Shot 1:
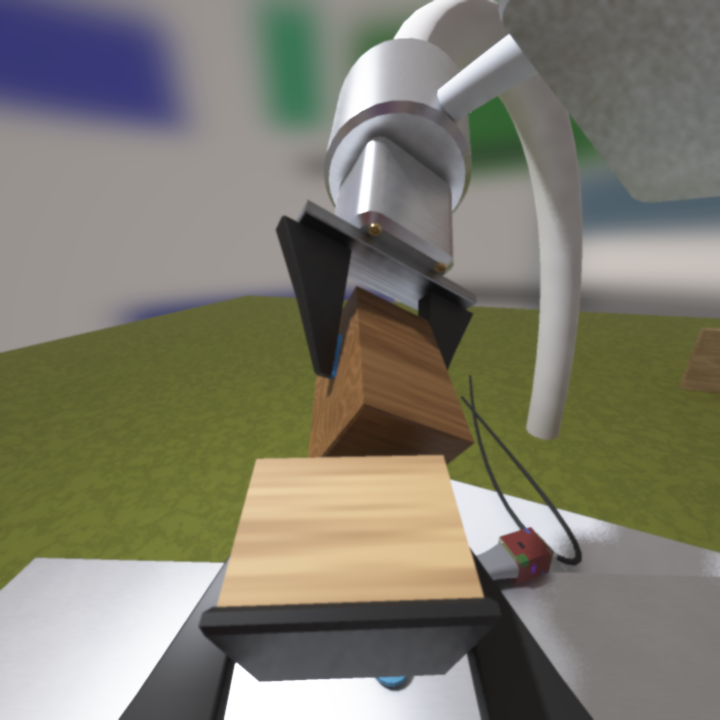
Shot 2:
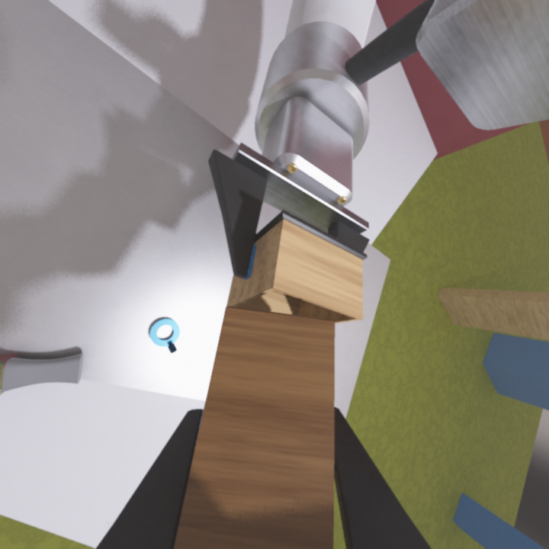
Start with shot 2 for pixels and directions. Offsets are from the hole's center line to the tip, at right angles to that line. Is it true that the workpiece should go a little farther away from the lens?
Yes

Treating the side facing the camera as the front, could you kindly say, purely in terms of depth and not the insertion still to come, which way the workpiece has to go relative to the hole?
Toward the back

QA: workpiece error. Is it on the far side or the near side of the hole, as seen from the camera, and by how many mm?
Near side, 12 mm

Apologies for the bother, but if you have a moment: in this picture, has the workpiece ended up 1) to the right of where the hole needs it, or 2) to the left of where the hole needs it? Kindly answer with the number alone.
2

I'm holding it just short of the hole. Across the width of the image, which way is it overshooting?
To the left.

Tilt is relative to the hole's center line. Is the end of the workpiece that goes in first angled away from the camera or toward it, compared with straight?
away
